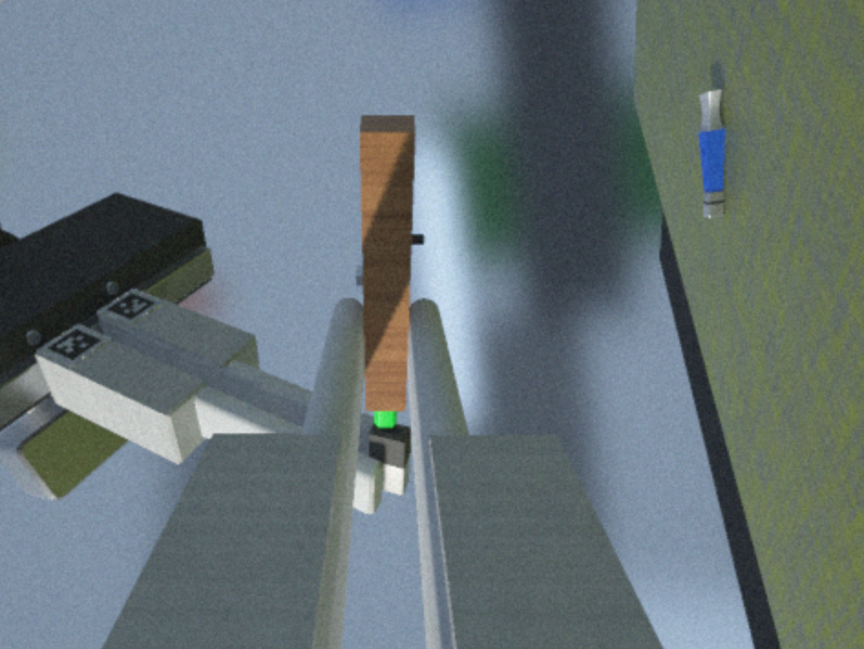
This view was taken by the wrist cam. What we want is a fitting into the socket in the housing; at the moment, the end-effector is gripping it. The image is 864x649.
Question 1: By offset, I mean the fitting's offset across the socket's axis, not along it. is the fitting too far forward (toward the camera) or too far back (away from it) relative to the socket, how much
too far forward, 4 mm

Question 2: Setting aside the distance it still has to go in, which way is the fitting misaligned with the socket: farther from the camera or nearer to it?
Nearer

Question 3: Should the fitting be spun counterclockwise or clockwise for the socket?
Clockwise

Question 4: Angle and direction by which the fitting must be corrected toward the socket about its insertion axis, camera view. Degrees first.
19° clockwise

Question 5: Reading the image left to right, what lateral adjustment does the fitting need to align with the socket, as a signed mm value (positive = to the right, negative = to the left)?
+1 mm

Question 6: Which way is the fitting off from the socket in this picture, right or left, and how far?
Left, 1 mm

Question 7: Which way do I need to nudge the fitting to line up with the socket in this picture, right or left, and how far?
Right, 1 mm
